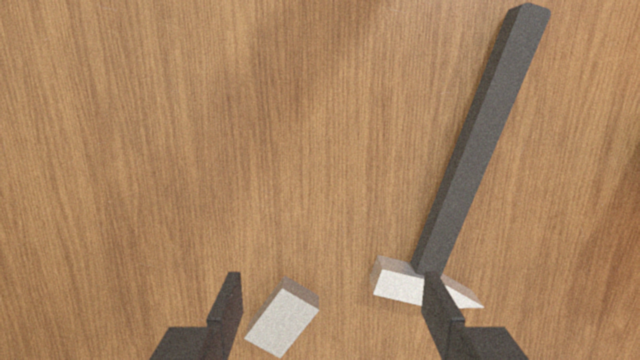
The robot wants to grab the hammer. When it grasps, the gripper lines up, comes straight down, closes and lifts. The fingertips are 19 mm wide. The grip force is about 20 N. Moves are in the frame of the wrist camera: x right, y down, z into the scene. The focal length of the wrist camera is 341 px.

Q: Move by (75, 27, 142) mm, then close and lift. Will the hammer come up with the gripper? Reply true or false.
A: true

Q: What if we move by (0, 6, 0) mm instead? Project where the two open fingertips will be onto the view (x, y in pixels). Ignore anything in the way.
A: (242, 304) and (422, 304)

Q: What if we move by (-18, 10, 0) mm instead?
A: (202, 314) and (382, 314)

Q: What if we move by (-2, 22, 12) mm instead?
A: (243, 329) and (410, 329)

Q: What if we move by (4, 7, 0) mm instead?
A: (250, 307) and (430, 307)

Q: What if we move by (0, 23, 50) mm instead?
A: (261, 303) and (397, 303)

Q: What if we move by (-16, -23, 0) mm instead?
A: (207, 242) and (386, 242)

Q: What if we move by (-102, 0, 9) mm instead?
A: (35, 285) and (205, 285)
